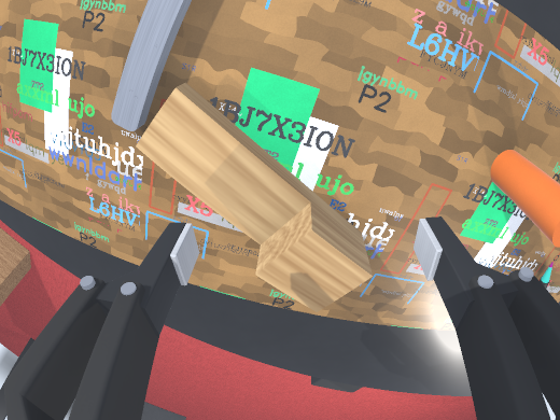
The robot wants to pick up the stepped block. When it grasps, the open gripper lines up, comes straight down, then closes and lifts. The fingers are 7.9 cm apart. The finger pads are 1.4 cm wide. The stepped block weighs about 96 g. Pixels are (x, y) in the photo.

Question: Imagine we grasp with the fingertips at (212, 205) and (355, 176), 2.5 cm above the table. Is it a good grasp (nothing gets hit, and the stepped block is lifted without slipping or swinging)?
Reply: No.
